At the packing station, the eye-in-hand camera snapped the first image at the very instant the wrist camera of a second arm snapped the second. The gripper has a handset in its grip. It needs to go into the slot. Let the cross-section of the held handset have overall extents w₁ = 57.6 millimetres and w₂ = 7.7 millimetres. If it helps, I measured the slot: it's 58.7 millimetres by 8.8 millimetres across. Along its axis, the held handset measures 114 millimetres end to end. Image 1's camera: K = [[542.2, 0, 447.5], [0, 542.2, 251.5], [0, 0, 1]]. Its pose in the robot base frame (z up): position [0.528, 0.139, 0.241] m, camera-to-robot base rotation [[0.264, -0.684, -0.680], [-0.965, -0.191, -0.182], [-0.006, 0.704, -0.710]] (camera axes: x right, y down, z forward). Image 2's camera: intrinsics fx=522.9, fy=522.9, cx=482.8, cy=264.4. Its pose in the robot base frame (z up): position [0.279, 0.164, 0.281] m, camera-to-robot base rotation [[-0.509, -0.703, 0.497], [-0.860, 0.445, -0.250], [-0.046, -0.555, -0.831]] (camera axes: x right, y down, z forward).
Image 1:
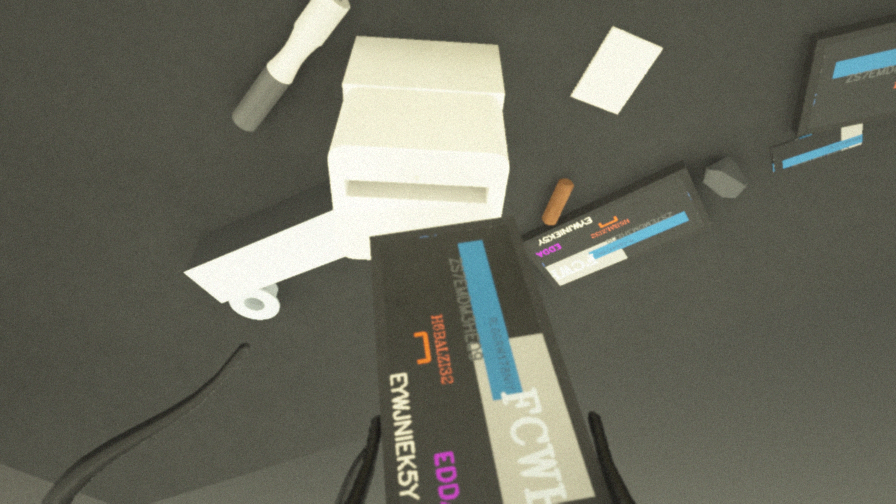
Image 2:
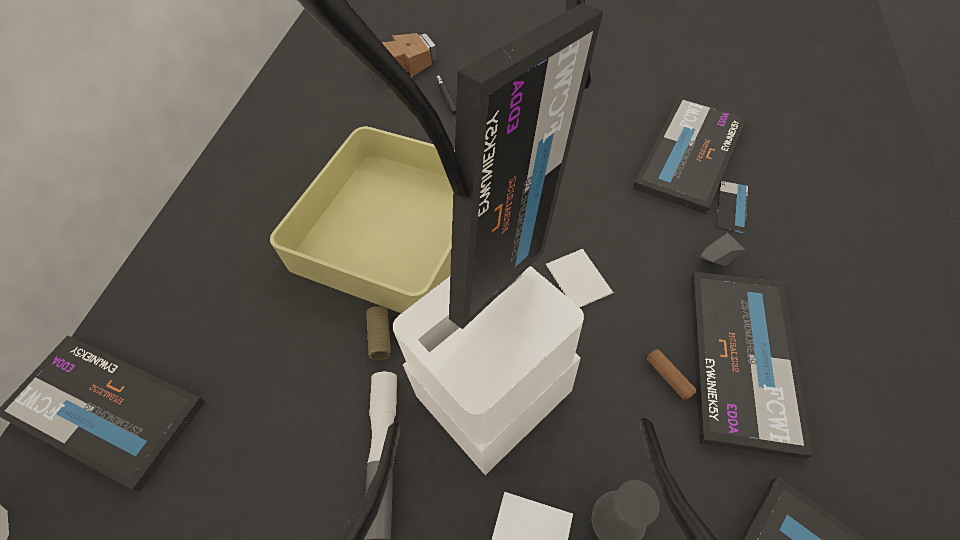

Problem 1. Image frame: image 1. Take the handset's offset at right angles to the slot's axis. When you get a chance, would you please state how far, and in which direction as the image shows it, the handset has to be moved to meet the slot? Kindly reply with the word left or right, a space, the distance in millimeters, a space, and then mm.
left 11 mm

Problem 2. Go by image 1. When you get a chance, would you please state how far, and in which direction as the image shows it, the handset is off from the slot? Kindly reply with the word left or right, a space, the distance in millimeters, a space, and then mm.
right 11 mm

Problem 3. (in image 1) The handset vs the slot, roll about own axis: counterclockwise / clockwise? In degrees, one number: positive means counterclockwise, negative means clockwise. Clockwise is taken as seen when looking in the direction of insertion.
+7

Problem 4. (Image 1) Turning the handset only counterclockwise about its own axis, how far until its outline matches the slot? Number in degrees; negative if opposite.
-7

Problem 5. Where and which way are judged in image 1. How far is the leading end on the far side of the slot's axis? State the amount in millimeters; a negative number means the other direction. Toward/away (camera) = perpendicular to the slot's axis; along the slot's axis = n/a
+7

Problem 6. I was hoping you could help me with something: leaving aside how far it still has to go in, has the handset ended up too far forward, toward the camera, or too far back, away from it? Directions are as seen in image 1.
back

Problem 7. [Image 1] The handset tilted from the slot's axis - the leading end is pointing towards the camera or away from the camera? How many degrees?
0°

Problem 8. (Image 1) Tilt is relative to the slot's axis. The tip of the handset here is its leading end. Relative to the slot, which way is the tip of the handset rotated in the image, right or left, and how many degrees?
Left, 9 degrees

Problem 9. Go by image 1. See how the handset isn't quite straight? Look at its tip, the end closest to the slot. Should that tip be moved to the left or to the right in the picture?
Right
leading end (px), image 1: (442, 231)
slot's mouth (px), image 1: (416, 191)
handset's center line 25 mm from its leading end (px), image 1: (451, 278)
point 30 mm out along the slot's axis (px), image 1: (412, 242)
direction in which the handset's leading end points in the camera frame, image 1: [-0.14, -0.71, 0.69]
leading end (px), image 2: (498, 284)
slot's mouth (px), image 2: (471, 306)
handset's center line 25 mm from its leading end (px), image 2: (504, 247)
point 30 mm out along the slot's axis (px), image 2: (467, 271)
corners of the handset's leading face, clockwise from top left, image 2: (448, 319), (530, 245), (543, 253), (462, 329)
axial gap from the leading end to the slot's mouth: 16 mm
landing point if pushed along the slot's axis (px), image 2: (499, 301)
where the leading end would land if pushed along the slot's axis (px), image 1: (442, 206)

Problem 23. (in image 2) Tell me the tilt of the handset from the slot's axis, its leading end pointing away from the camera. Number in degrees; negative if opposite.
-5

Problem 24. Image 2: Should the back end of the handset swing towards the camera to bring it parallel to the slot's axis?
yes

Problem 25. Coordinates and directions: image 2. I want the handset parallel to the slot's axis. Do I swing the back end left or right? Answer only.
left

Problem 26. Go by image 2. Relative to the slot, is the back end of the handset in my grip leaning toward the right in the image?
Yes
